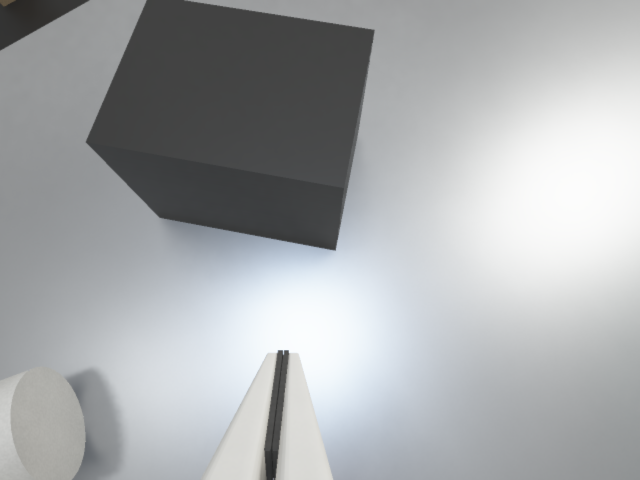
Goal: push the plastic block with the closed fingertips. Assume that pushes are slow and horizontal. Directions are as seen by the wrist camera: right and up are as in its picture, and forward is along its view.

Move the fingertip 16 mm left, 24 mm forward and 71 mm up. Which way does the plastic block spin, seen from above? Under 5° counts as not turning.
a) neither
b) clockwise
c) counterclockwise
a
